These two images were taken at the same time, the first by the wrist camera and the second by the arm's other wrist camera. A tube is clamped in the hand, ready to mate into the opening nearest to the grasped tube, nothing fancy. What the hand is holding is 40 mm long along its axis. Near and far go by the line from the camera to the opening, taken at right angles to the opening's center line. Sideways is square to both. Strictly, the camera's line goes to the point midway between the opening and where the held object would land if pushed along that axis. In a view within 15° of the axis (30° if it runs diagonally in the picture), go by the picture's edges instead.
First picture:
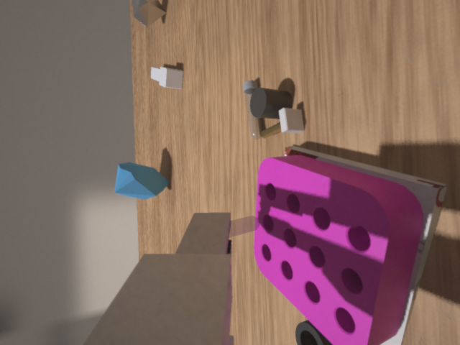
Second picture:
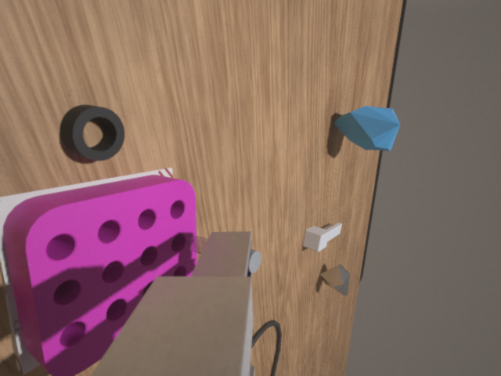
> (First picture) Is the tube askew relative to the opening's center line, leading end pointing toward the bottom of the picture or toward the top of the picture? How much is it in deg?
up, 2 degrees
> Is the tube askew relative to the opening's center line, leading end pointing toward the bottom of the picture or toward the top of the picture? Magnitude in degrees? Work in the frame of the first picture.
up, 2 degrees
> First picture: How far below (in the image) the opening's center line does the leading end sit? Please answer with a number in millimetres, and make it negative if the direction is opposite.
-1.9
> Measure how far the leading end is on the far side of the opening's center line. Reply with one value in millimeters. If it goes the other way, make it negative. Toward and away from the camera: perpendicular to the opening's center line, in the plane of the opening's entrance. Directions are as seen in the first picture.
3.7
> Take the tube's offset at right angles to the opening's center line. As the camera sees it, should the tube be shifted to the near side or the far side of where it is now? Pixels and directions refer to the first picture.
the near side
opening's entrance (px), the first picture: [267, 223]
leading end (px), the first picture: [258, 221]
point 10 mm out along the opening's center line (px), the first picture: [252, 226]
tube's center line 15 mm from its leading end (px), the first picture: [234, 228]
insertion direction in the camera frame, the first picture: [0.89, -0.10, 0.45]
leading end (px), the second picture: [190, 242]
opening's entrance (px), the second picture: [179, 243]
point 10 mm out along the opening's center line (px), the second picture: [193, 248]
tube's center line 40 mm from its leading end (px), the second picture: [254, 261]
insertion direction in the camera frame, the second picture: [-0.83, -0.16, 0.54]
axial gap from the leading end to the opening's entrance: 3.5 mm
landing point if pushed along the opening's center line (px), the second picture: [185, 240]
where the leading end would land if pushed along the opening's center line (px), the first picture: [263, 220]
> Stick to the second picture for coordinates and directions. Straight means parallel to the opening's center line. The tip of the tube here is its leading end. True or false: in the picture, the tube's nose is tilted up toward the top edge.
False
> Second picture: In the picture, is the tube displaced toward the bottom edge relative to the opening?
No
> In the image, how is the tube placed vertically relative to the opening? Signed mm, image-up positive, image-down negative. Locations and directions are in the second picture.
+2.5 mm
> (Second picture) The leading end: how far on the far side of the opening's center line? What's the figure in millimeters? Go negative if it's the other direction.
3.3
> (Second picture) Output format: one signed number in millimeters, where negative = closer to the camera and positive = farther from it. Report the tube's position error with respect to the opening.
3.3
